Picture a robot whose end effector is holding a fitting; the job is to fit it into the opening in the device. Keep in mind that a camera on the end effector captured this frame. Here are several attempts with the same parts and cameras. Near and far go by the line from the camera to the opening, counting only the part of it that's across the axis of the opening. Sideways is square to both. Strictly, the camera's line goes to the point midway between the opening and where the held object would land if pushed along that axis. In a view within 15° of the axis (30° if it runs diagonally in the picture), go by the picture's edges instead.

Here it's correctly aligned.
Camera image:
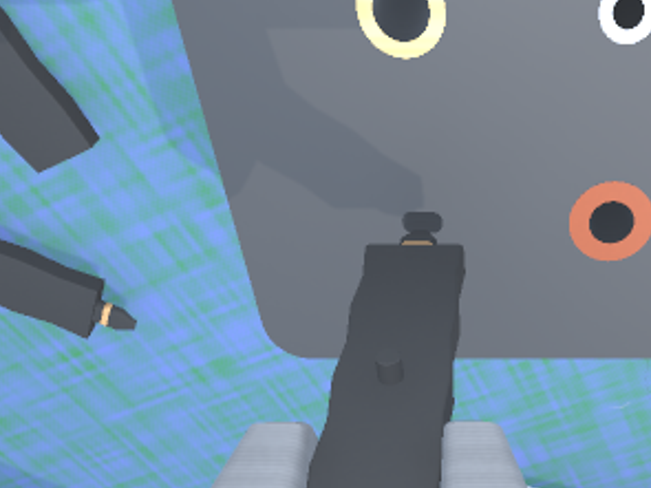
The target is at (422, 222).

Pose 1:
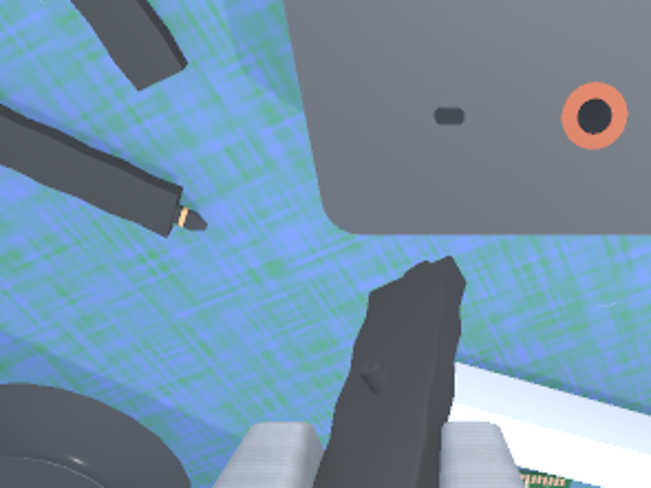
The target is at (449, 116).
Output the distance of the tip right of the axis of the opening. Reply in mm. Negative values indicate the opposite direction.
-0.7
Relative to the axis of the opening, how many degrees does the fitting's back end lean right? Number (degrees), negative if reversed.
-1
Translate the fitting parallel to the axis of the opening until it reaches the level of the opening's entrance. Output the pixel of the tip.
(444, 123)

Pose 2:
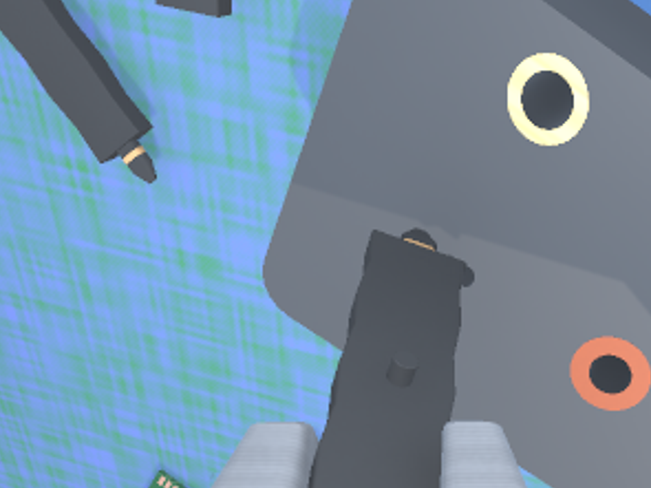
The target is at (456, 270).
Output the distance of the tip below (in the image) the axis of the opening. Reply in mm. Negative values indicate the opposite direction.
-7.4
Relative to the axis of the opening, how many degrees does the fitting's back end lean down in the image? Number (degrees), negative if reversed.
18
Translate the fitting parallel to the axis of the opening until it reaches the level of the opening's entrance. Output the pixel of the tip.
(425, 228)

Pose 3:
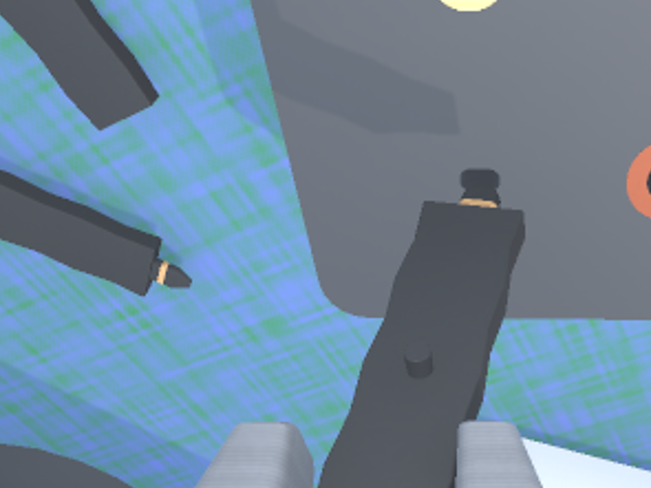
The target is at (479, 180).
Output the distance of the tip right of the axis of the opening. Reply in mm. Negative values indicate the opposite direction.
0.9
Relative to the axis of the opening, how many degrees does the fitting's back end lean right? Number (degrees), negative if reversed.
-6
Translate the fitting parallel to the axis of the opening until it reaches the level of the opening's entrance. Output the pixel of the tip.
(489, 156)

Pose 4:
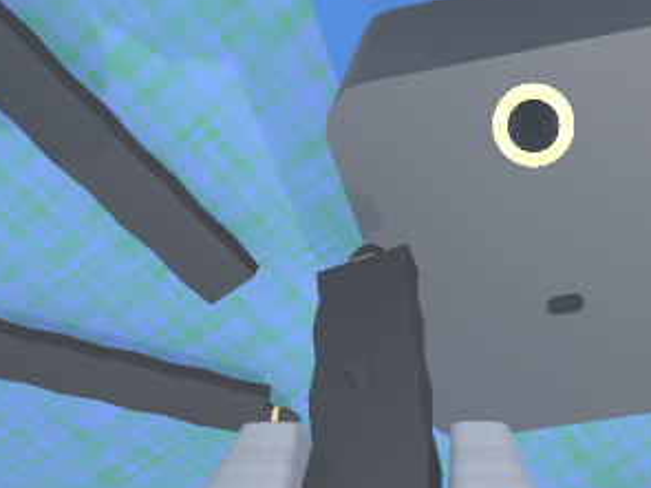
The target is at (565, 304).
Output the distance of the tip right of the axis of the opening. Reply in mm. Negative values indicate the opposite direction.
-30.1
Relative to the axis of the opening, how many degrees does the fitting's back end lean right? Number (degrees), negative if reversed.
8
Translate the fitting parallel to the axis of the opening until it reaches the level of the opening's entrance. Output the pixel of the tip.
(368, 242)

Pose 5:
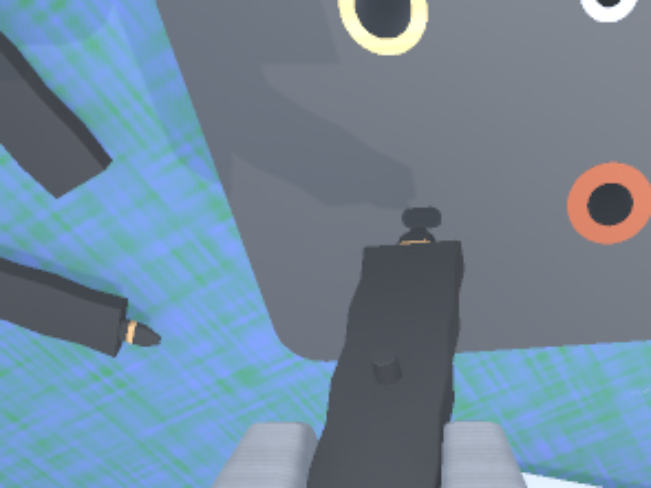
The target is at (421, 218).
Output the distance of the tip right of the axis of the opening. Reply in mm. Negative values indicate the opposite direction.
-0.1
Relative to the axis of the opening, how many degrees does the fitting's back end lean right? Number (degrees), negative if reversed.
0
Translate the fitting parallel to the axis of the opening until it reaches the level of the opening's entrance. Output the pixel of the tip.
(421, 216)

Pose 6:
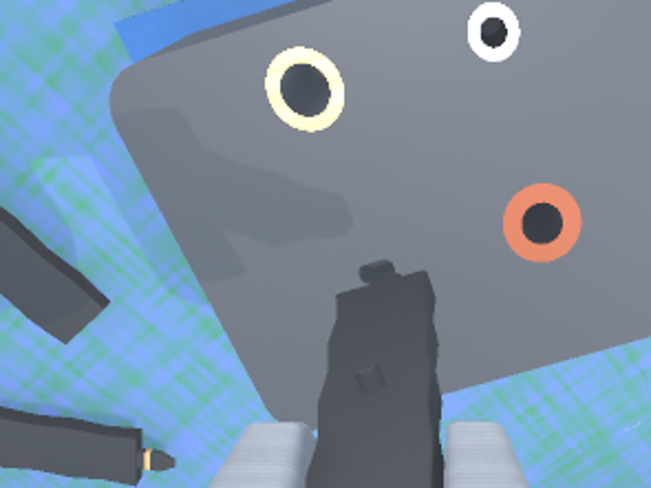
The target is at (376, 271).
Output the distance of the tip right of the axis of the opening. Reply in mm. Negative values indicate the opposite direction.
1.7
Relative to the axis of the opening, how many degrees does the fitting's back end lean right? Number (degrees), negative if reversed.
2
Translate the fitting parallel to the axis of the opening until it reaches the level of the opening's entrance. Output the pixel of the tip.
(390, 250)

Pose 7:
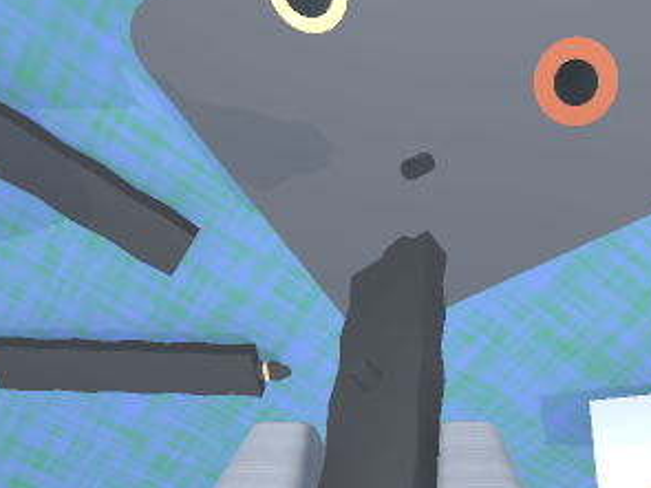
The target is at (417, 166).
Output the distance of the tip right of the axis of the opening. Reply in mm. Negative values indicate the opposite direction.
-0.3
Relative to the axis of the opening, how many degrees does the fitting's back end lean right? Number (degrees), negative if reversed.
3
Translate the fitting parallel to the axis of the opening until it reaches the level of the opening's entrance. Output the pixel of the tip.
(413, 180)
